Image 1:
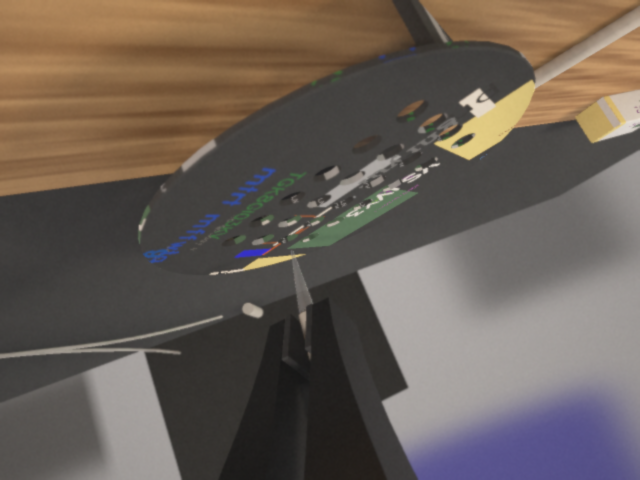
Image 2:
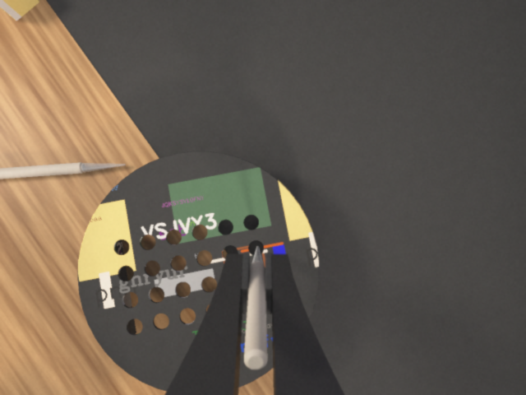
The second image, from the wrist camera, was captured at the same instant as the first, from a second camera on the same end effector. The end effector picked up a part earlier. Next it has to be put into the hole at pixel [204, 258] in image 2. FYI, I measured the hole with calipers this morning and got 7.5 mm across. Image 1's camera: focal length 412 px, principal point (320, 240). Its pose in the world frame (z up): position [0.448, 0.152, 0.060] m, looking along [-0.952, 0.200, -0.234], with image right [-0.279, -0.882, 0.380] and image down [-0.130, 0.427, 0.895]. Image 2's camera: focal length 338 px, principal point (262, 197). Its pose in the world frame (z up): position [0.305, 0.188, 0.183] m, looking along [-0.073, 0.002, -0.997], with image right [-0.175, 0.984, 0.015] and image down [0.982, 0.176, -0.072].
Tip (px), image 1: (292, 251)
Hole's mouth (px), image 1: (342, 202)
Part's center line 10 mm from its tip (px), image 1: (298, 277)
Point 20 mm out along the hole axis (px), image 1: (369, 261)
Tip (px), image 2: (257, 246)
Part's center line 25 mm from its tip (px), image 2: (257, 269)
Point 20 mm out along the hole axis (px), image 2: (196, 263)
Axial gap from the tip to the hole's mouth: 4.3 mm
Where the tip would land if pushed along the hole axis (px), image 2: (257, 246)
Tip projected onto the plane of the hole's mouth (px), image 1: (287, 239)
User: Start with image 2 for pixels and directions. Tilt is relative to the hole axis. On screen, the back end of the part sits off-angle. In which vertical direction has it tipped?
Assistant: Down
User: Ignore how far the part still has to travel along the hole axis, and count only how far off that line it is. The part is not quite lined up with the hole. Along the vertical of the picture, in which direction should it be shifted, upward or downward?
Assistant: Downward
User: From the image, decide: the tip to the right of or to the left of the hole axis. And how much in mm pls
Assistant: 25.1 mm right
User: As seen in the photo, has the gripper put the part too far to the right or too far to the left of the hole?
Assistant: It has put it too far to the right.
